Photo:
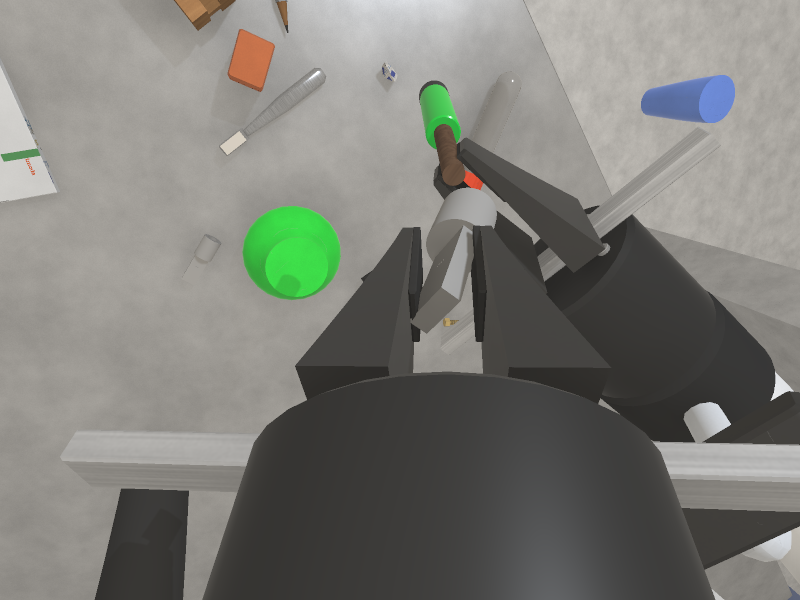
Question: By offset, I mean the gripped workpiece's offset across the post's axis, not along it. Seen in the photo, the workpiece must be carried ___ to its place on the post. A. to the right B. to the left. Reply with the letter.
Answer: B

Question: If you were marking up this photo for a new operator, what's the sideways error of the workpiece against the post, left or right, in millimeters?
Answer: Right, 1.3 mm

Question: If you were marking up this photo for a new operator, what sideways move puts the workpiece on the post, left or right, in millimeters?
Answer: Left, 1.3 mm

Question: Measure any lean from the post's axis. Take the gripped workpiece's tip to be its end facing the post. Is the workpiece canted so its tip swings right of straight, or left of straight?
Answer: Right

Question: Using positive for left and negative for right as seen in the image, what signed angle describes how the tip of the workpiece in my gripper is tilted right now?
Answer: -15.4°

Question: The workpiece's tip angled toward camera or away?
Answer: away

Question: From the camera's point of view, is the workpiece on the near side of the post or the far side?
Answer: The near side.

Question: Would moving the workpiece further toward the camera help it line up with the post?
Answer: No
